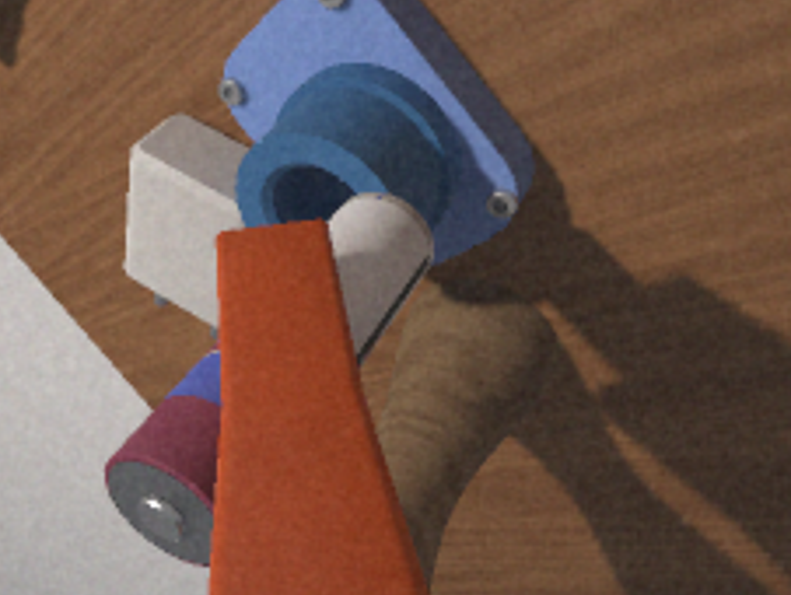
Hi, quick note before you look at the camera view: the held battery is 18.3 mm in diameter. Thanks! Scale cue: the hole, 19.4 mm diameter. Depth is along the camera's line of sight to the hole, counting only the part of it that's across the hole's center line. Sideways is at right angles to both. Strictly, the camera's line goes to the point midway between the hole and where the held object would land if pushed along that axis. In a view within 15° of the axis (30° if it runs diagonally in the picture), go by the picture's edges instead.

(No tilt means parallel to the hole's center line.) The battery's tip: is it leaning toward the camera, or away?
away

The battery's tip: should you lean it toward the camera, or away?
toward

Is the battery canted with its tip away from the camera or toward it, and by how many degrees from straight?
Tip away from the camera, 4°

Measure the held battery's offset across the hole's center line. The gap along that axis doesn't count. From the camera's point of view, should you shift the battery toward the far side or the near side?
The far side

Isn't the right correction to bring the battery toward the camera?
No

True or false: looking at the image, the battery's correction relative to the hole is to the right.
False

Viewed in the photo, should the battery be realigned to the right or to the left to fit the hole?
Left
